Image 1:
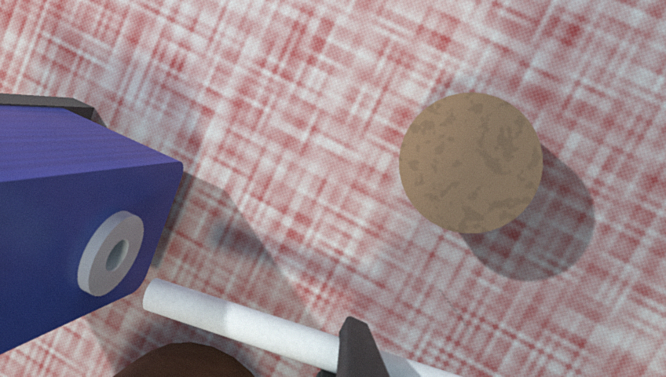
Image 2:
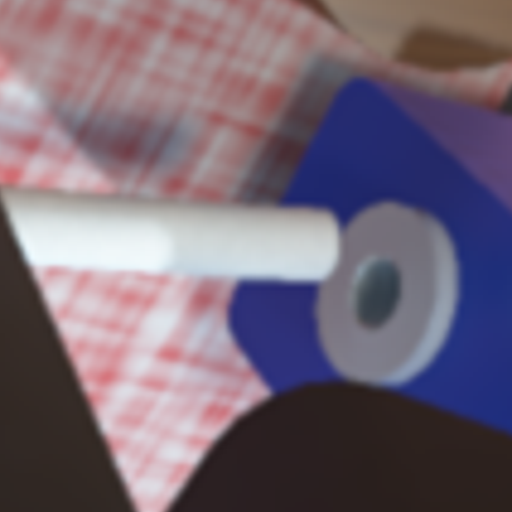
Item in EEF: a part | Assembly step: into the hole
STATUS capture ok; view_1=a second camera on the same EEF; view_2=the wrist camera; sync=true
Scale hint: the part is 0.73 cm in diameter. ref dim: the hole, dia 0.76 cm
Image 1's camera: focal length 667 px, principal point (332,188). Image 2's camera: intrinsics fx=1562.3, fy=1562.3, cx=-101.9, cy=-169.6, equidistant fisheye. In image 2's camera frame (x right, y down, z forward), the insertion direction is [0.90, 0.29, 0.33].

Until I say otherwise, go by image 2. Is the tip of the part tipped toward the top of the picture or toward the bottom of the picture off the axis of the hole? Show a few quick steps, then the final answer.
Tip at (319,244)
30 mm back along its center line: (52,227)
If it were straight, that would be at (70,193)
The difference has a component of 36.3 px toward the bottom of the picture
At about 10.65 px/mm, that's 36.3 / 10.65 = 3.4 mm
Its tail end leans asin(3.4 / 30) = 7° that way, so its tip points toward the top of the picture
So: up
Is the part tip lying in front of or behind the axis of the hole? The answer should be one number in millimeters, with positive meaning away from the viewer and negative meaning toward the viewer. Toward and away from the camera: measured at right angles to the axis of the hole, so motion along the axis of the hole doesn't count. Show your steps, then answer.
Image 2: tip at (319,244), hole at (375,292)
Image 1: tip at (151,293), hole at (117,256)
Let g be the gap along the axis, d the offset away from image 2's camera, and s the offset downward in image 2
s ≈ -3.8 mm
In image 2 it looks 6.7 mm out along the axis: 0.76 g + 0.65 d + 0.01 s = 6.7
In image 1 it looks 4.1 mm across the axis (down is positive): -0.77 d - 0.64 s = 4.1
Solving: g = 10.7 mm, d = -2.2 mm
So: -2.2
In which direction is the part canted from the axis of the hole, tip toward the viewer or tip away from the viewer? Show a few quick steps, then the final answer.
Tip at (319,244)
30 mm back along its center line: (52,227)
If it were straight, that would be at (70,193)
The difference has a component of 12.5 px away from the viewer
At about 5.18 px/mm, that's 12.5 / 5.18 = 2.4 mm
Its tail end leans asin(2.4 / 30) = 5° that way, so its tip points toward the viewer
So: toward
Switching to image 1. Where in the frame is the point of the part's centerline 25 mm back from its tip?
(256,328)
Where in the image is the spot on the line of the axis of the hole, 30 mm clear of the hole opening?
(235,314)
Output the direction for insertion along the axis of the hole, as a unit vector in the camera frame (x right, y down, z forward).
[-0.90, -0.40, 0.18]
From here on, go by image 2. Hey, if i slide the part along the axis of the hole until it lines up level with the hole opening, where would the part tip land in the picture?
(395,259)
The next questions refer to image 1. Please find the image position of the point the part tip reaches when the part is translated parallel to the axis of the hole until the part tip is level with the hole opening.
(110,273)
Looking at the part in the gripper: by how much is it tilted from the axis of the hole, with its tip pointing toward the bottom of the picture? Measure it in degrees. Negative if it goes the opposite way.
8
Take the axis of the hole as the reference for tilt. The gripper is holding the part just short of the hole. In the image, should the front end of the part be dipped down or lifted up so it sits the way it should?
up
